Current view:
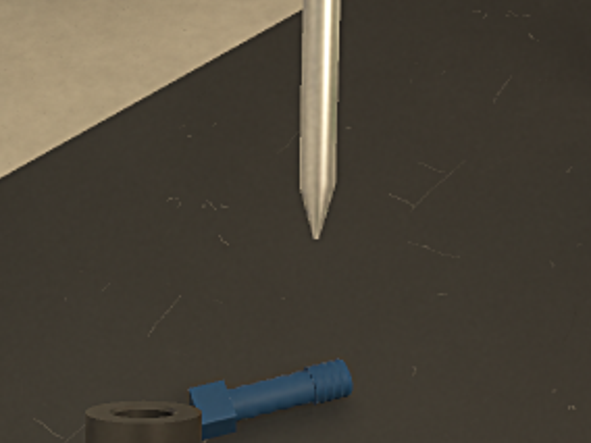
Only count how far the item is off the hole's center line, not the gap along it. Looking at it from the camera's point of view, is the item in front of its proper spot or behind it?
behind
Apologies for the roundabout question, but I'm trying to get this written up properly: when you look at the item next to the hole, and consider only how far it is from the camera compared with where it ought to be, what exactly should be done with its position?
Move it closer to the camera
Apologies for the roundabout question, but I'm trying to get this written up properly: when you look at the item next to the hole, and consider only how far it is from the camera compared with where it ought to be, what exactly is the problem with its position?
It's too far from the camera
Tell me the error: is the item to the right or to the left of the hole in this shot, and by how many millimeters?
To the right, 17.1 millimeters
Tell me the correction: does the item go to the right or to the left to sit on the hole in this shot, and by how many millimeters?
To the left, 17.1 millimeters
